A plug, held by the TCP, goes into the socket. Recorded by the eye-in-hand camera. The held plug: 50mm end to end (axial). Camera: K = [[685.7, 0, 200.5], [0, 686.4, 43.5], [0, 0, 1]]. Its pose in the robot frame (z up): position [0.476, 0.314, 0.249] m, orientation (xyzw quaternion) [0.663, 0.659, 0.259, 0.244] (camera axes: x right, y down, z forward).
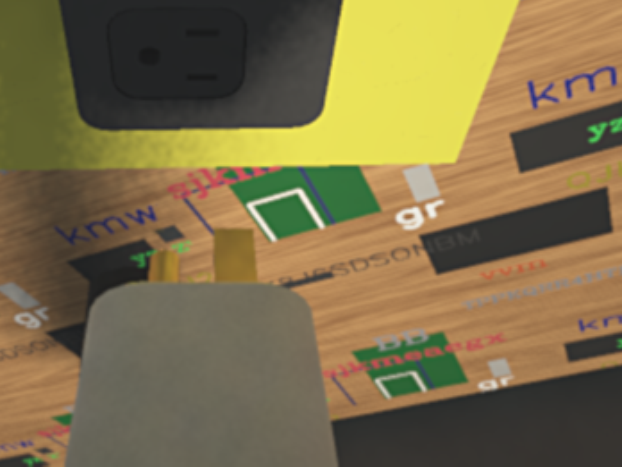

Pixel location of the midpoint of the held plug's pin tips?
(201, 257)

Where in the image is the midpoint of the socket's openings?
(177, 56)

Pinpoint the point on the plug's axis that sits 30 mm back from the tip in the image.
(201, 440)

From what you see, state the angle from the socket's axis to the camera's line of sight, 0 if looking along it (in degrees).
42.7°

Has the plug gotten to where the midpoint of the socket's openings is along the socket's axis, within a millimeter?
no

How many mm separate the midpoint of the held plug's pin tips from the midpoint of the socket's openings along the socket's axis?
44.9 mm

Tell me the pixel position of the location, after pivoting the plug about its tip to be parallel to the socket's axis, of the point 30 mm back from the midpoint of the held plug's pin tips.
(205, 462)

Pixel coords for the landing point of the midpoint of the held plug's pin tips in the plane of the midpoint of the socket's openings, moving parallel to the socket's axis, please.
(196, 68)

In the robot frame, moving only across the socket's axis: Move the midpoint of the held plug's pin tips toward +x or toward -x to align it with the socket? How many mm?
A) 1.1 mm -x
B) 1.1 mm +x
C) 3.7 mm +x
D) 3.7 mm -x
D

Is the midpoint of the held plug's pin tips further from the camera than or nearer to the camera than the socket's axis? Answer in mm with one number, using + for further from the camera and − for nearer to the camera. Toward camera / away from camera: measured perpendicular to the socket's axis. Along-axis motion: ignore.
3.6

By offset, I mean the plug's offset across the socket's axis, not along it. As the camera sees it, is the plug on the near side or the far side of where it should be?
the far side

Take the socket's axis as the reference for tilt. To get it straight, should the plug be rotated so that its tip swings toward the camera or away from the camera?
Toward the camera

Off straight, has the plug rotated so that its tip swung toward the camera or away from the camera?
Away from the camera

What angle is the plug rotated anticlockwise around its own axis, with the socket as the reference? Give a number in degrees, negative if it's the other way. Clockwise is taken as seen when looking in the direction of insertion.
0.0

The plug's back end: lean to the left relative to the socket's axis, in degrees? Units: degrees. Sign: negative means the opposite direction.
1.3

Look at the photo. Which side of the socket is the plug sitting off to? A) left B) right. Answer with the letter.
B

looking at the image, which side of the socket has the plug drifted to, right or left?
right

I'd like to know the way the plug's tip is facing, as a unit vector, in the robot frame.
[0.20, 0.02, -0.98]

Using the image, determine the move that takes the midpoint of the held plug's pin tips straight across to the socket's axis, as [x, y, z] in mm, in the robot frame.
[-3.7, -3.9, 0.0]
